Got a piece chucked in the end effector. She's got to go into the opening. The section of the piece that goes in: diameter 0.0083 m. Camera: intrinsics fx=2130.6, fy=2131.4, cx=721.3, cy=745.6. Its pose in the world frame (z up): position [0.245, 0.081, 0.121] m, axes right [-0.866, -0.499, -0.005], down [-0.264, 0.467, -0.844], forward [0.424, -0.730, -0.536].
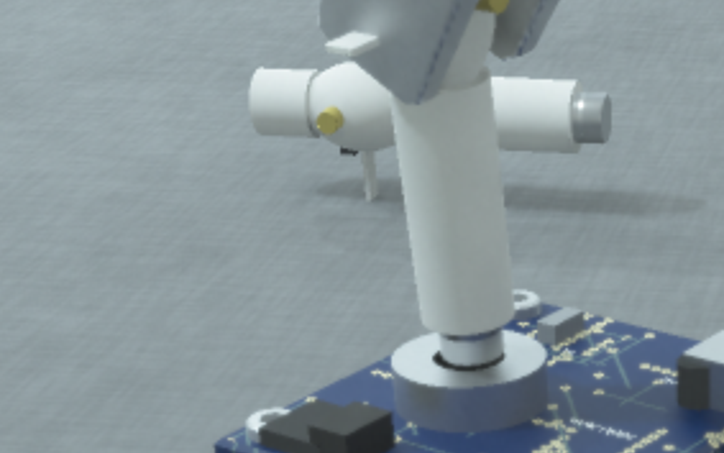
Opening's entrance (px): (468, 357)
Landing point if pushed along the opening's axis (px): (473, 362)
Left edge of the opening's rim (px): (432, 358)
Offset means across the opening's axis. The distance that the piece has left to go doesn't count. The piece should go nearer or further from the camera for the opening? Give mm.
Further, 2 mm.
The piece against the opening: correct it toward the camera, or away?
away
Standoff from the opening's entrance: 1 mm
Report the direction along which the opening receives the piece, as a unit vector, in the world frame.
[0.00, 0.00, -1.00]
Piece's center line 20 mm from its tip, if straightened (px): (462, 199)
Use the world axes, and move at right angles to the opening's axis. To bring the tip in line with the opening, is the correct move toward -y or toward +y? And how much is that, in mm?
1 mm -y
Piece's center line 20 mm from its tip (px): (454, 203)
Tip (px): (473, 351)
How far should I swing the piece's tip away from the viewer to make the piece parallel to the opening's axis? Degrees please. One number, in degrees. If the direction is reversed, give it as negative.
-3
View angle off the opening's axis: 68°
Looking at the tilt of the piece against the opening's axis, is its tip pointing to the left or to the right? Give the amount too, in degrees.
3° right
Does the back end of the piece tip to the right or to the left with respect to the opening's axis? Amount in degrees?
3° left
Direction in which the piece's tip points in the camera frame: [0.05, 0.81, 0.59]
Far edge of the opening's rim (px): (467, 343)
